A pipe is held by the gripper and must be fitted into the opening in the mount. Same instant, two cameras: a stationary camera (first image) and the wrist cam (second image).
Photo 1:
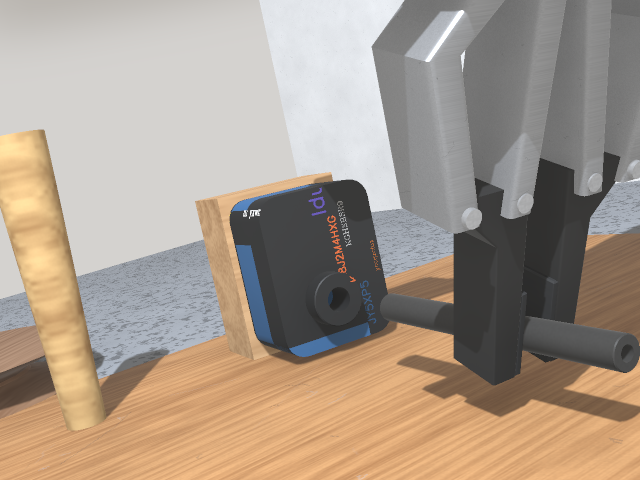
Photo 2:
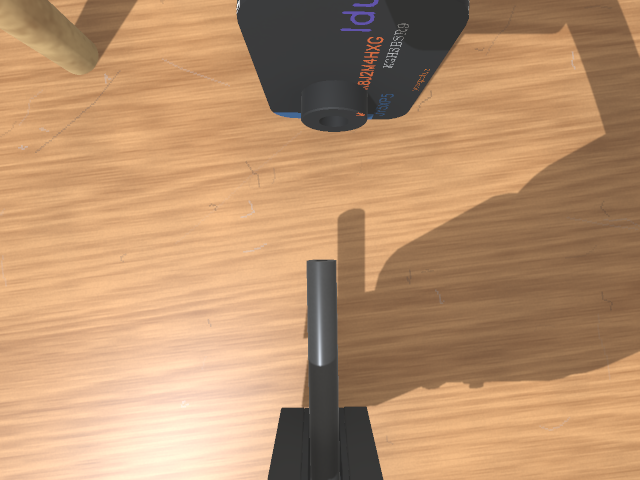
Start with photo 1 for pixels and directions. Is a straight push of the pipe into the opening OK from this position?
No. Swing the pipe's rear end 3 degrees towards the camera, pivoting on its tip. Shift the pipe 3.4 mm away from the camera. Then guide it straight in.
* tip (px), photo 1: (391, 307)
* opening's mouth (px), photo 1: (339, 299)
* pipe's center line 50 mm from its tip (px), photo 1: (498, 327)
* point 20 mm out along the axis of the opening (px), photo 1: (366, 303)
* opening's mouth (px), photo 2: (333, 121)
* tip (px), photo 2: (321, 260)
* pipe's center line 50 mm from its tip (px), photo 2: (324, 428)
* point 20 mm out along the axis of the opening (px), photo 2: (332, 188)
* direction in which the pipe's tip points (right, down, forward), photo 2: [-0.02, -1.00, -0.03]
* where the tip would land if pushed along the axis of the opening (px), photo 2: (323, 119)
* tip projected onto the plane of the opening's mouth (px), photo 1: (331, 297)

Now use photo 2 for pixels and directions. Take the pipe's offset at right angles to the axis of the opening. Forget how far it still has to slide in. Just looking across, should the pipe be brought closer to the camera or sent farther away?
farther away
